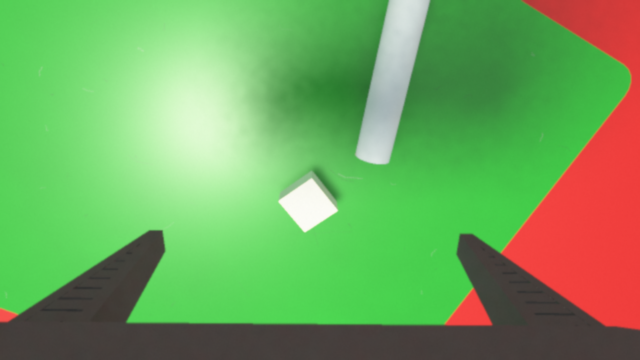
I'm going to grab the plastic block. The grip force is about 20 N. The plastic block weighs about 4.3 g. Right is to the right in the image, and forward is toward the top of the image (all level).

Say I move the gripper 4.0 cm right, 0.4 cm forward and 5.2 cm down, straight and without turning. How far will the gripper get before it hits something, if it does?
All the way
